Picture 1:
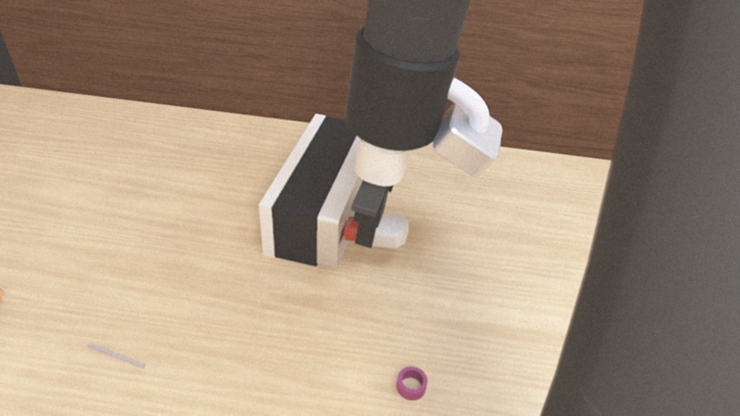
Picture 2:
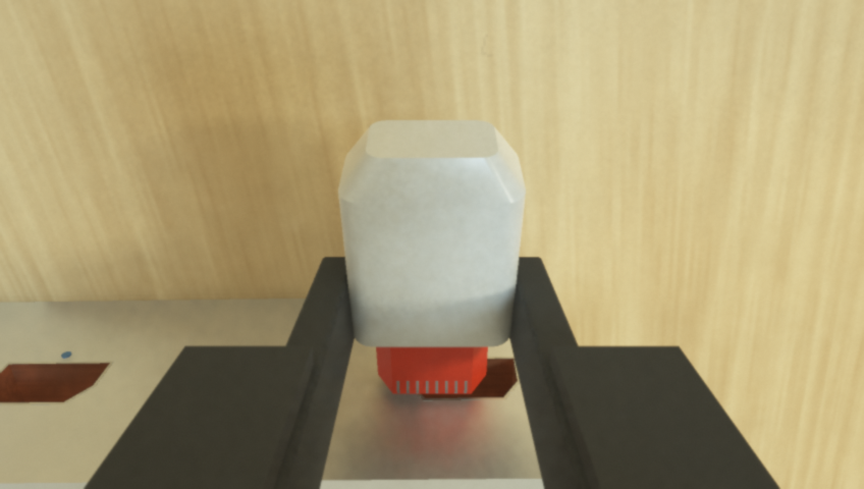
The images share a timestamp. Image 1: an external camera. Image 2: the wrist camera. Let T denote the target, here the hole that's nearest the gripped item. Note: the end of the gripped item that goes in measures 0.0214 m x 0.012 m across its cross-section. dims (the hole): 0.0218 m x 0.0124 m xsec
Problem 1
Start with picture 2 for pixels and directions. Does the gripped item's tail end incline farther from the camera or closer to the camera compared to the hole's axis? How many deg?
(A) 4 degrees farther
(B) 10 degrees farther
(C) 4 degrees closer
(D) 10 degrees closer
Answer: D

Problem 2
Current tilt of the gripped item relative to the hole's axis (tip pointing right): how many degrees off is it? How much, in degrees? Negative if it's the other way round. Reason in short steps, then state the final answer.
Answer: Tip at [432, 370]
50 mm back along its center line: [432, 147]
If it were straight, that would be at [426, 126]
The difference has a component of 6.9 px right
At about 6.35 px/mm, that's 6.9 / 6.35 = 1.1 mm
Its tail end leans asin(1.1 / 50) = 1° that way, so its tip points left
Final answer: -1
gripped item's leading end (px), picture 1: [347, 227]
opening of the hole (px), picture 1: [343, 231]
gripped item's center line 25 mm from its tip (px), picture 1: [375, 229]
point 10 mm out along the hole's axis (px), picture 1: [354, 234]
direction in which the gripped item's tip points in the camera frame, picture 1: [-0.96, -0.07, 0.28]
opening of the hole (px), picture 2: [463, 377]
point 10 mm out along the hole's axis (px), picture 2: [463, 336]
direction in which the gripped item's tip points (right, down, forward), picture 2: [0.00, 0.80, 0.60]
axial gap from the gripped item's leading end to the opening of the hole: 2.4 mm
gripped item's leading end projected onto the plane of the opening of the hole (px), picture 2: [432, 380]
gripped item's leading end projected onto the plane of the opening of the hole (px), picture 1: [344, 226]

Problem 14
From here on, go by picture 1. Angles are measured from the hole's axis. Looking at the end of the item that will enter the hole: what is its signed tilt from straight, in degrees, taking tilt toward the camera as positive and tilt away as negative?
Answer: -8°

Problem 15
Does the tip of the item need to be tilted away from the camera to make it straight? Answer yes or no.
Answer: no
